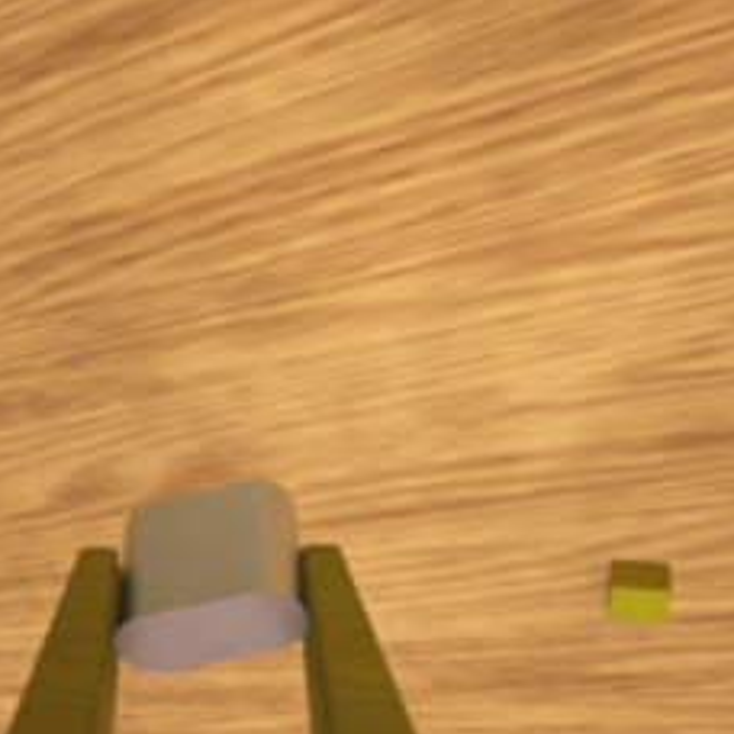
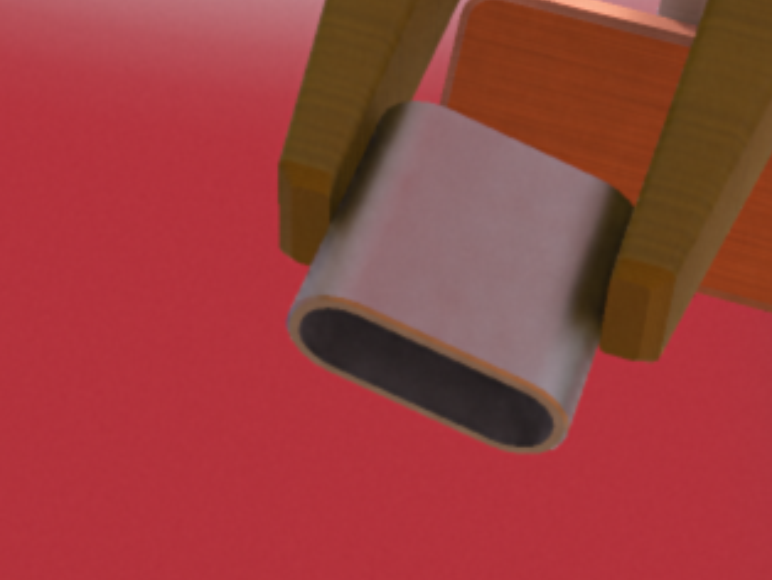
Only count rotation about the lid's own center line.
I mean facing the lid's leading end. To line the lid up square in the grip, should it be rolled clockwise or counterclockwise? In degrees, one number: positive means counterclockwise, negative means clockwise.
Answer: 14.8
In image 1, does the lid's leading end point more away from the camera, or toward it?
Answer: Away
